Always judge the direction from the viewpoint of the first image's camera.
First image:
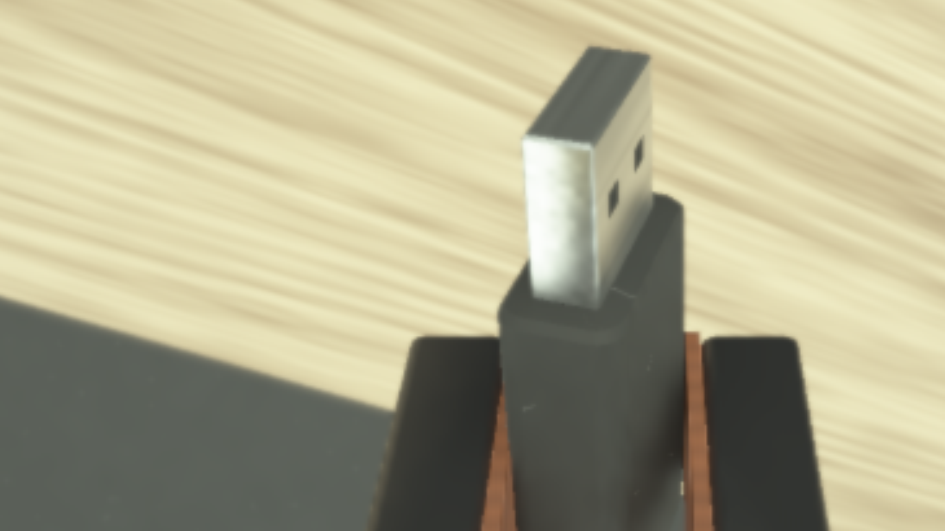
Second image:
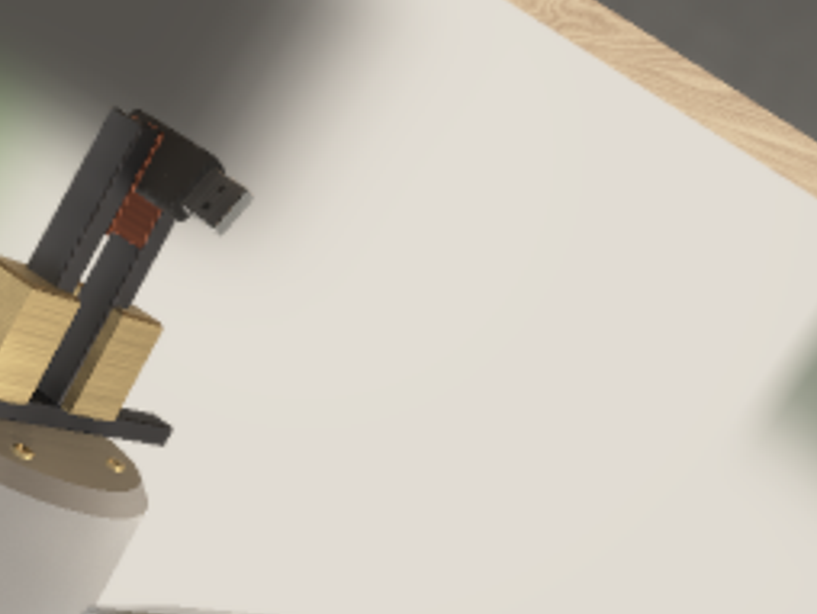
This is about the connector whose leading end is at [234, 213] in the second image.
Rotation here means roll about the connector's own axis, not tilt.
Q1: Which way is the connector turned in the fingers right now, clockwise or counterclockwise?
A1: clockwise
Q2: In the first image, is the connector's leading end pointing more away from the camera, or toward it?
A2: toward
